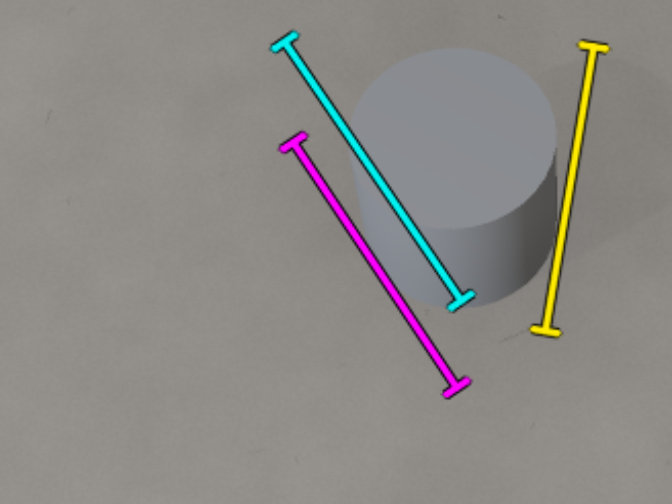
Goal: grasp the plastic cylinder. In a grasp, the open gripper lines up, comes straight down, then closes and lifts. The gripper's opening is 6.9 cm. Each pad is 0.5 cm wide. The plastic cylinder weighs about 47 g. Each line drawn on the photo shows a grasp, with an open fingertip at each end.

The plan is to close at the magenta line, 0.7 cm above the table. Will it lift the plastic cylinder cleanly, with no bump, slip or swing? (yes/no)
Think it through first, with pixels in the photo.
Open fingertips: (293, 142) and (456, 387)
Way in: clear.
The fingers overlap it by 3.0 cm from their tips.
They only catch its edge, so the first finger pushes it aside.
Answer: no
